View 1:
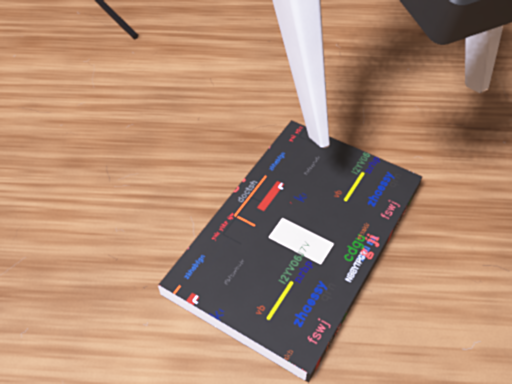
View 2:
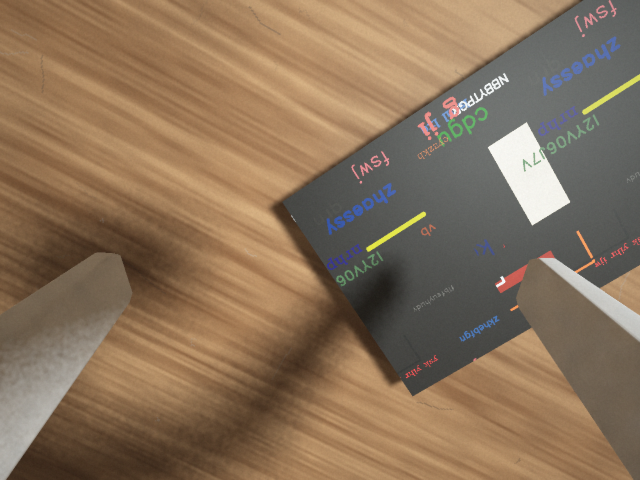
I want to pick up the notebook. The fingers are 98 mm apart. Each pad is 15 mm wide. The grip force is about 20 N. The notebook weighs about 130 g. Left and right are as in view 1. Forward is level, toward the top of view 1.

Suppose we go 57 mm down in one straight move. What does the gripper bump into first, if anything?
The notebook
